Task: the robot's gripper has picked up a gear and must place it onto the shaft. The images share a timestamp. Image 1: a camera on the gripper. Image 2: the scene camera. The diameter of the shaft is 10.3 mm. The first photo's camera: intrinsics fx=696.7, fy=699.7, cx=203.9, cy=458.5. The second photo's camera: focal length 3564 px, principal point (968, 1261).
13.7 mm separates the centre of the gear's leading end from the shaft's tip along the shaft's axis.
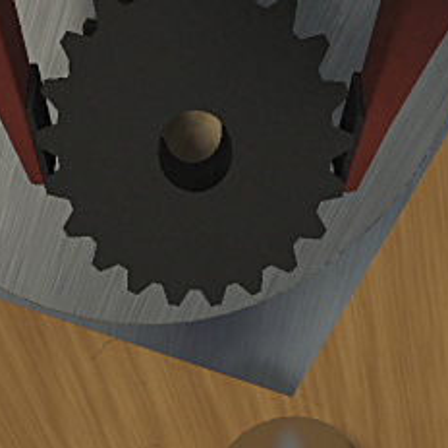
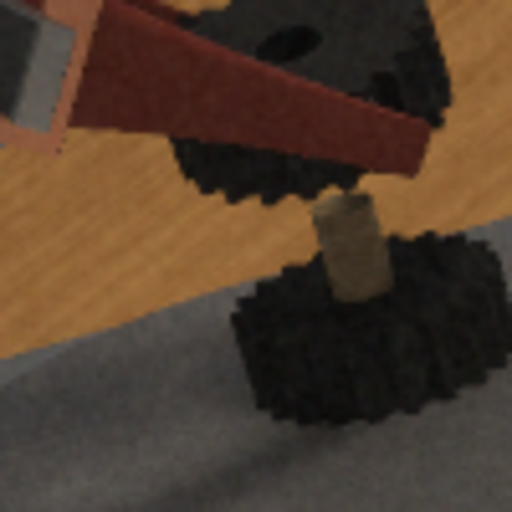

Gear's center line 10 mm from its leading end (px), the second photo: (296, 68)
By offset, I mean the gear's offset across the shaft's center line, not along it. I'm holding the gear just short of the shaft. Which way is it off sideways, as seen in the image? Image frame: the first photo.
Left.
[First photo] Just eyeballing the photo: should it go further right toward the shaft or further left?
It should go further right.
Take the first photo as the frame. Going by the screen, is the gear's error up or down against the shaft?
The error is up on the screen.
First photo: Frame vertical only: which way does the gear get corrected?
Toward the bottom
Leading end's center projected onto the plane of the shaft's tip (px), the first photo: (184, 124)
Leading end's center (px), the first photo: (195, 143)
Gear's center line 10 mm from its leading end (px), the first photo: (195, 149)
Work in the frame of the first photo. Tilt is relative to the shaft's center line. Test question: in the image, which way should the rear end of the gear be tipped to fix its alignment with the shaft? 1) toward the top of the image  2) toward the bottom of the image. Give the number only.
2
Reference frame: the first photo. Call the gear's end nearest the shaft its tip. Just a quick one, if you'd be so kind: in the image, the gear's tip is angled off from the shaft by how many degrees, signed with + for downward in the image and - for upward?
+7.8°
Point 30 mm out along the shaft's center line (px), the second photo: (288, 18)
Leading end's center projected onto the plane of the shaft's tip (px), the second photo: (339, 208)
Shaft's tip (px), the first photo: (192, 132)
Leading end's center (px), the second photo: (315, 125)
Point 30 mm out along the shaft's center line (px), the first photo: (220, 180)
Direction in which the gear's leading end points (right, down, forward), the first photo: [-0.01, -0.49, 0.87]
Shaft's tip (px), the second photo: (340, 203)
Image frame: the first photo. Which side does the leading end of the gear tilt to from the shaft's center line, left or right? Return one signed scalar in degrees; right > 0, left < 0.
+7.7
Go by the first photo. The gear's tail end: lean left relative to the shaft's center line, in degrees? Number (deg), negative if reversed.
+7.7
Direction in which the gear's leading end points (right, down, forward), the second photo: [0.17, 0.65, 0.74]
